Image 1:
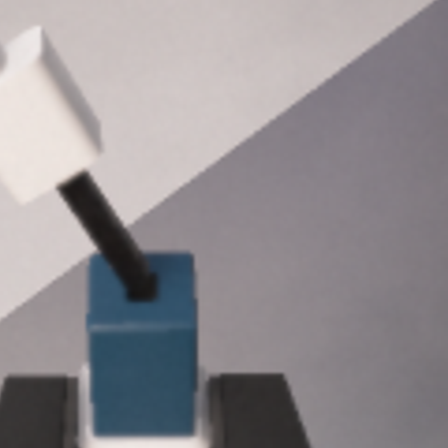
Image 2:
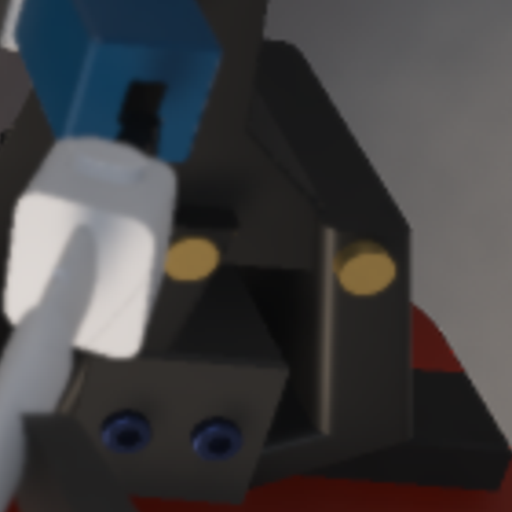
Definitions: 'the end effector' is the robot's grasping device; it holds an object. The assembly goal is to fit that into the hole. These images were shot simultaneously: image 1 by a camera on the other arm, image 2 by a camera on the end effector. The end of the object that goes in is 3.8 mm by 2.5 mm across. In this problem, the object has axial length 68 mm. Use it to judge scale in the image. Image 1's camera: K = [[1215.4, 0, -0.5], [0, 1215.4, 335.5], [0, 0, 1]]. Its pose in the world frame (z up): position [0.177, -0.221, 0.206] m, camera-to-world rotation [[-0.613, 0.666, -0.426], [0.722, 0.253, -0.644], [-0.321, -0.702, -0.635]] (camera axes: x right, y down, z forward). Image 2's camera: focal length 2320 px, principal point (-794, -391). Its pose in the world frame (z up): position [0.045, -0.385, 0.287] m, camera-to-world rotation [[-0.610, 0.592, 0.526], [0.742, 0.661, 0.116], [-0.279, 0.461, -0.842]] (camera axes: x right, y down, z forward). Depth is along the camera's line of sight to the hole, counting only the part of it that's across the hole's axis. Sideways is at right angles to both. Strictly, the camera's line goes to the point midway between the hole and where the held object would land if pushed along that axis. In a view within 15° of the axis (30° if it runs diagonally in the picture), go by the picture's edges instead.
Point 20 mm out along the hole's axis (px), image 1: (138, 97)
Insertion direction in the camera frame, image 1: [0.09, 0.76, 0.65]

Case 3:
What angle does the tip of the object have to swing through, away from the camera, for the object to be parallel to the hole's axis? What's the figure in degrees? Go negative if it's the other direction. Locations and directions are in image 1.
10

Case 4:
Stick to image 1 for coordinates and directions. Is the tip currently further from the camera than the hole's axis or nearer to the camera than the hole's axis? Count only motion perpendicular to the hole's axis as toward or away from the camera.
Nearer

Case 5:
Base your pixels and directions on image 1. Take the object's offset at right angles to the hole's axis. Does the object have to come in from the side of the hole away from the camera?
No
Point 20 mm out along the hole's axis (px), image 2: (232, 289)
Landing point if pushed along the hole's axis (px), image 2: (134, 116)
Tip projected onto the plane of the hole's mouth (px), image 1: (138, 295)
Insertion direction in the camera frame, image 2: [0.04, -0.45, 0.89]
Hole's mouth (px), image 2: (142, 103)
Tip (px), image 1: (138, 277)

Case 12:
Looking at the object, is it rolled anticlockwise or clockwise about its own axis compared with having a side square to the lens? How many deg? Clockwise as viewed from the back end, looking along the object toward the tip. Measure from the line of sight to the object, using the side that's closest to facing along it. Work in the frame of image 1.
Hard to tell from this view: somewhere between 18° clockwise and 16° anticlockwise. I'd look again from closer, or from another side.
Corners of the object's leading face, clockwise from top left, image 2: (128, 107), (163, 116), (157, 162), (122, 153)

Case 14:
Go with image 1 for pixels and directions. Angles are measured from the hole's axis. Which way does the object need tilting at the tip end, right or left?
Left

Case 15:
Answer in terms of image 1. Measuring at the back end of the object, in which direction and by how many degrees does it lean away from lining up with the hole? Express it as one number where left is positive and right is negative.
+30°
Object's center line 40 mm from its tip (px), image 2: (20, 398)
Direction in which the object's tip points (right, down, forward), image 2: [0.52, -0.22, 0.82]
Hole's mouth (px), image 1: (141, 286)
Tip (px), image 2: (143, 135)
